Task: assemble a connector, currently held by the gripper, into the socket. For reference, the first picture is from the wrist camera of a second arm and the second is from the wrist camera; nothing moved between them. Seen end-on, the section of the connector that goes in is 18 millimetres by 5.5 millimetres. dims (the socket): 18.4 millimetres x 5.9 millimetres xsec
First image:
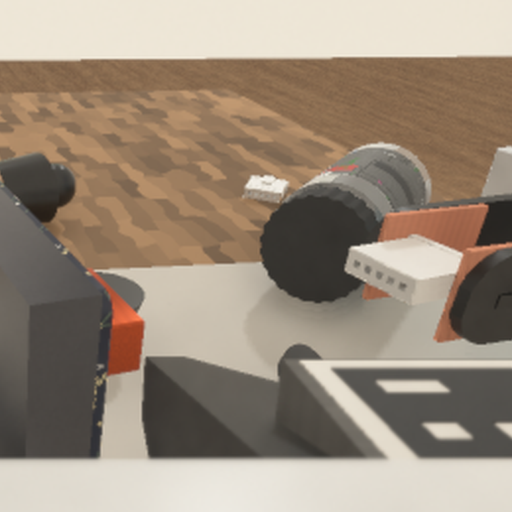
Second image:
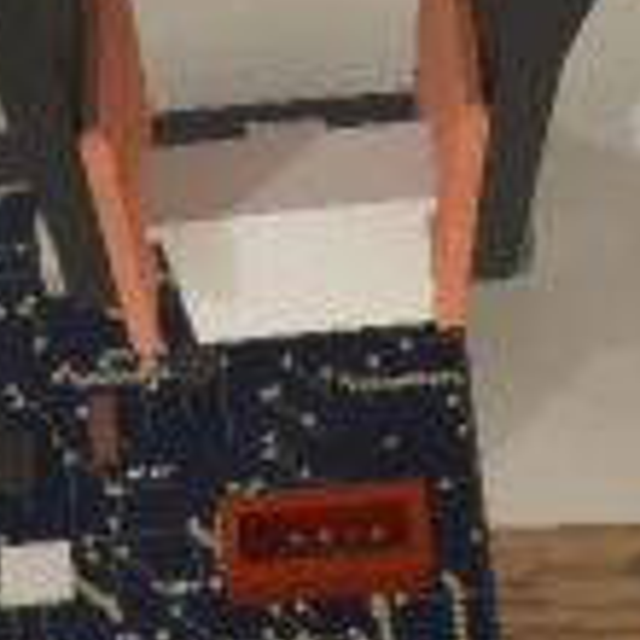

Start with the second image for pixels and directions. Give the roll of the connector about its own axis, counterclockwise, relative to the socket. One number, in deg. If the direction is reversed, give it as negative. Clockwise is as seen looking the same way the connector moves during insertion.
-1

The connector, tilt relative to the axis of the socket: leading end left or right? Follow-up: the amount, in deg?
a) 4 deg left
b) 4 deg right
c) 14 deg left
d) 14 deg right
b

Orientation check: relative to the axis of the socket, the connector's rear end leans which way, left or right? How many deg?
left, 4 deg
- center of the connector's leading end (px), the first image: (378, 275)
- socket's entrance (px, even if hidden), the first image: (113, 316)
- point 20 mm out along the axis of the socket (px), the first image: (209, 301)
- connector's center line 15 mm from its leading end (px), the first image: (430, 265)
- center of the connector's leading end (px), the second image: (314, 300)
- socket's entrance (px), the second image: (324, 531)
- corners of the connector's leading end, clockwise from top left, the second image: (196, 280), (429, 257), (435, 322), (199, 345)
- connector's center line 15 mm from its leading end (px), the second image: (295, 210)
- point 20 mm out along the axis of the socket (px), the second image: (321, 470)
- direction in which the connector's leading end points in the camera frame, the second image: [0.06, 0.19, 0.98]
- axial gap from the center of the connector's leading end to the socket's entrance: 60.0 mm
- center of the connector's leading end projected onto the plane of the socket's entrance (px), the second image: (325, 531)
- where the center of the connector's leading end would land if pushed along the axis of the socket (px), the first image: (113, 316)
